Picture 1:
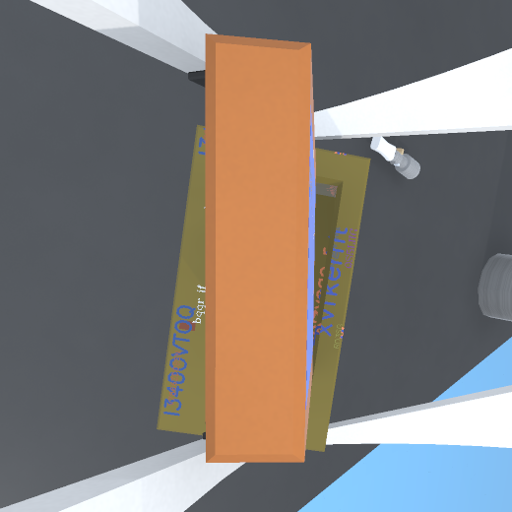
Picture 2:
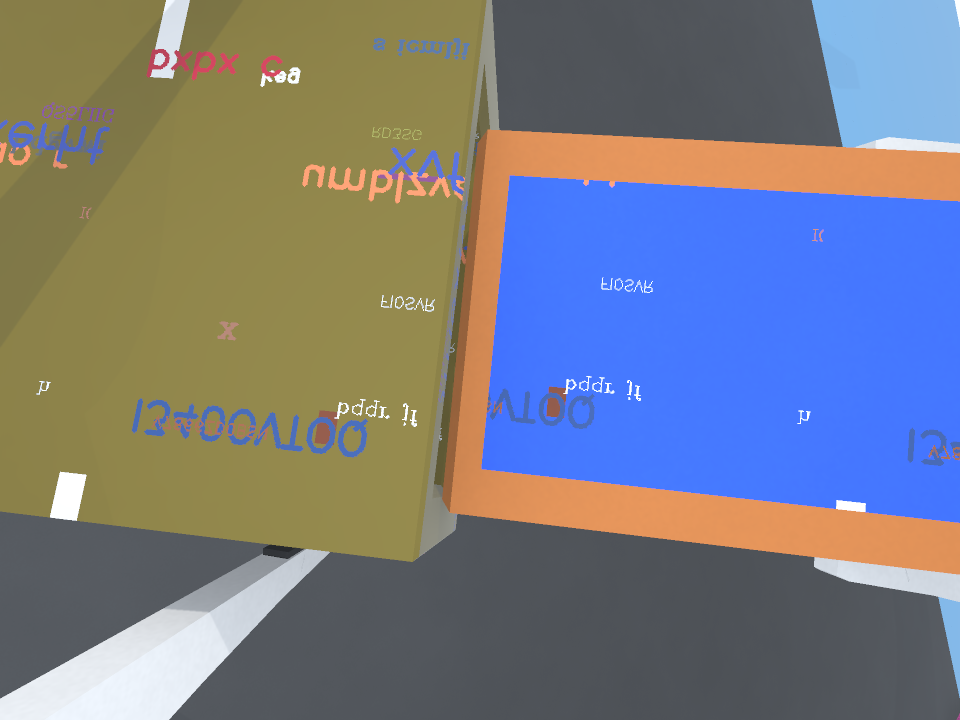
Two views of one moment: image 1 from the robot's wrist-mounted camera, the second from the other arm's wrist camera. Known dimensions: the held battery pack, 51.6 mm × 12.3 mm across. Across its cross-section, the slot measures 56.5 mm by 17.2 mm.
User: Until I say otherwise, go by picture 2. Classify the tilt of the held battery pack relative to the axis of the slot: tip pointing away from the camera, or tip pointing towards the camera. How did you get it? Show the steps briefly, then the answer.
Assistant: Tip at x=464, y=322
50 mm back along its center line: x=832, y=354
If it were straight, that would be at x=826, y=356
The difference has a component of 6.4 px towards the camera
At about 3.4 px/mm, that's 6.4 / 3.4 = 1.9 mm
Its rear end leans asin(1.9 / 50) = 2° that way, so its tip points away from the camera
=> away
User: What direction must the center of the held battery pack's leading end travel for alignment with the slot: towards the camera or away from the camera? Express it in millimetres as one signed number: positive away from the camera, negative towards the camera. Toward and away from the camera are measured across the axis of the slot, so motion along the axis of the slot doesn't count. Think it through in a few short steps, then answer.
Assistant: Tip at x=464, y=322, slot at x=466, y=288
Gap along the axis ≈ 0.4 mm
Pushed straight in, it lands at x=462, y=322
Its miss has a component of 1.1 px towards the camera
Scale that way ≈ 0.77 px/mm
Offset = 1.1 / 0.77 = 1.4 mm
=> 1.4
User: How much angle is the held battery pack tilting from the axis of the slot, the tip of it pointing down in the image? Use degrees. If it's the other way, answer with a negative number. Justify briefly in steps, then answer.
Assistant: Tip at x=464, y=322
50 mm back along its center line: x=832, y=354
If it were straight, that would be at x=826, y=356
The difference has a component of 2.6 px up in the image
At about 7.39 px/mm, that's 2.6 / 7.39 = 0.4 mm
Its rear end leans asin(0.4 / 50) = 0° that way
=> 0
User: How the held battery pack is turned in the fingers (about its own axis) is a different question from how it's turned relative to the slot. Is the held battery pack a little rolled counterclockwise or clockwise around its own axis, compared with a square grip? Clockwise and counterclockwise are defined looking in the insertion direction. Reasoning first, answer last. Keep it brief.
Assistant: Across its tip, its midline runs from x=447, y=494 to x=481, y=156
Square in the fingers, that would run from x=448, y=492 to x=480, y=154
So it's rolled about 2° clockwise
=> clockwise
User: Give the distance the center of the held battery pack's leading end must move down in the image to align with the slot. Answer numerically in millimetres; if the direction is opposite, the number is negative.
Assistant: -4.9
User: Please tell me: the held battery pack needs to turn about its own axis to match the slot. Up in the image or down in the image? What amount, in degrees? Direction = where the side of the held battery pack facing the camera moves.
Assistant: up, 8°
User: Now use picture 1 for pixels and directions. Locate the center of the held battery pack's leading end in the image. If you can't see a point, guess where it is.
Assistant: x=289, y=271
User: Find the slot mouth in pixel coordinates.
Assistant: x=286, y=291
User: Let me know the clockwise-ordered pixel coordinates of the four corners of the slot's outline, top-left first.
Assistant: x=268, y=172, x=337, y=185, x=303, y=404, x=236, y=395
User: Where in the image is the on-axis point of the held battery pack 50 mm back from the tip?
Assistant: x=275, y=265
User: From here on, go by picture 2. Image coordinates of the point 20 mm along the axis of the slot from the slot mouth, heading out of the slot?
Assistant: x=605, y=301
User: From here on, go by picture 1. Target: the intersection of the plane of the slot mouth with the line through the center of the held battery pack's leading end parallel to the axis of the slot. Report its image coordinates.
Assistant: x=289, y=271
